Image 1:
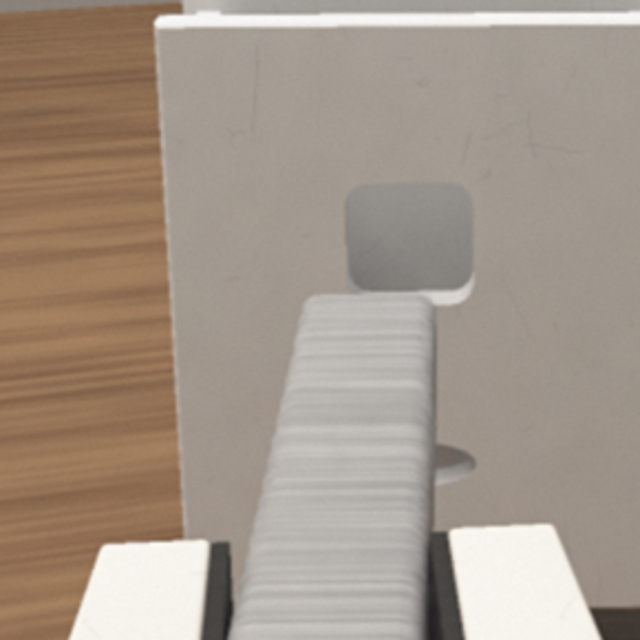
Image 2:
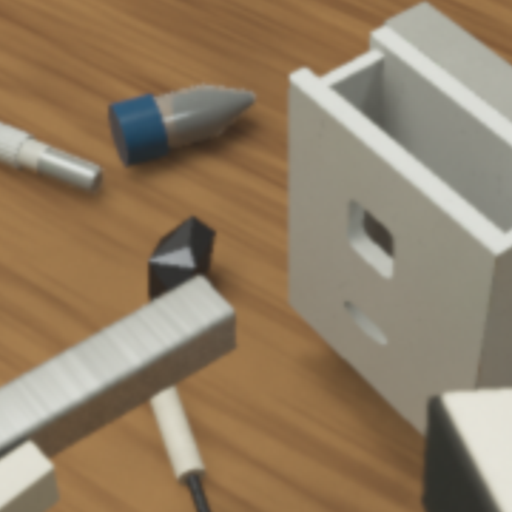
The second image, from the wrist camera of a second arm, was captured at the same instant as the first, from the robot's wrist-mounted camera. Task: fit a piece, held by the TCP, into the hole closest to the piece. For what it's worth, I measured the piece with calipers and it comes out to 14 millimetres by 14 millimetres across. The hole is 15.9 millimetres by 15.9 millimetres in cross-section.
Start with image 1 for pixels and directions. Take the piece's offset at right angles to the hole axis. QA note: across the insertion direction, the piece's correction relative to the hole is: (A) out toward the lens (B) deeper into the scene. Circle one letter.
B

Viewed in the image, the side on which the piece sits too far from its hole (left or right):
Left

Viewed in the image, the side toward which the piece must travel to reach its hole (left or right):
Right

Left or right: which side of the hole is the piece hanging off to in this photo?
left
